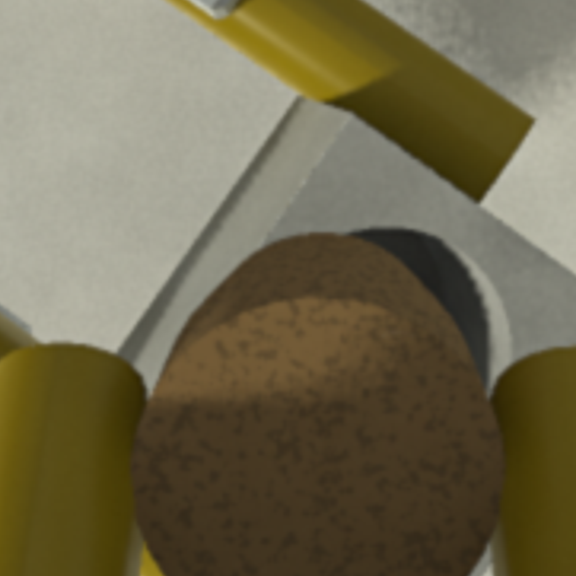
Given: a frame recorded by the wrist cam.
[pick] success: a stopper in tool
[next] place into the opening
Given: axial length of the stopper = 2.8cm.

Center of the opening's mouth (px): (383, 360)
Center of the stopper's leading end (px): (320, 346)
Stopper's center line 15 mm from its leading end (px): (319, 411)
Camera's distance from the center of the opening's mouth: 17.0 cm
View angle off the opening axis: 17°
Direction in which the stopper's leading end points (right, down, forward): [-0.04, -0.15, 0.99]
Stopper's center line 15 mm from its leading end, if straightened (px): (352, 382)
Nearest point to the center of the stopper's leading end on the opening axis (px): (413, 389)
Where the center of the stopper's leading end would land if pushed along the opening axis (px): (297, 319)
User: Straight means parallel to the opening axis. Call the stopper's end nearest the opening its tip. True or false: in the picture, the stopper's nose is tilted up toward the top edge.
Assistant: True
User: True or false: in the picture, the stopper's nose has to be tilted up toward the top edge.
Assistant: False
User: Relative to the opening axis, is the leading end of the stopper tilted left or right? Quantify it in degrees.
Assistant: 11° right
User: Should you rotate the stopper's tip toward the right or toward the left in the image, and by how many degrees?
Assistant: Toward the left, 11°
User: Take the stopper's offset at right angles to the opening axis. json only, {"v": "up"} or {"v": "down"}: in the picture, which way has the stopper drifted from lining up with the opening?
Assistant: {"v": "up"}
